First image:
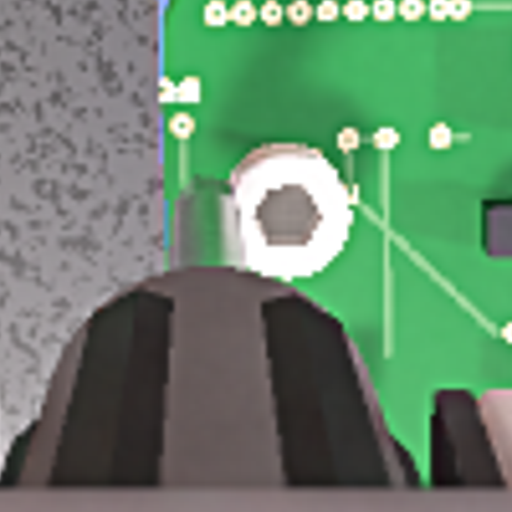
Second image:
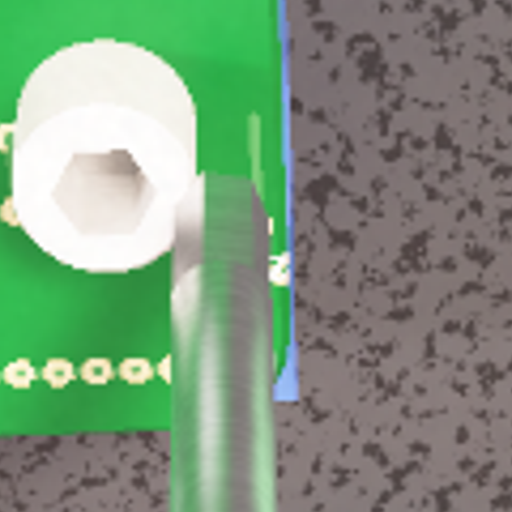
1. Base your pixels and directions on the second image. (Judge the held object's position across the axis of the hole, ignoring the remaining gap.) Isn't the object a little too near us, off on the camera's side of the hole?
No

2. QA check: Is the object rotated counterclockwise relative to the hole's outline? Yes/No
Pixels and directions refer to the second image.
No

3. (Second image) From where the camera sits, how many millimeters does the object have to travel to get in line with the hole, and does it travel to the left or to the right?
6.6 mm, to the left

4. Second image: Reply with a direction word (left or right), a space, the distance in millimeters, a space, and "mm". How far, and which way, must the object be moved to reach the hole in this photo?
left 6.6 mm
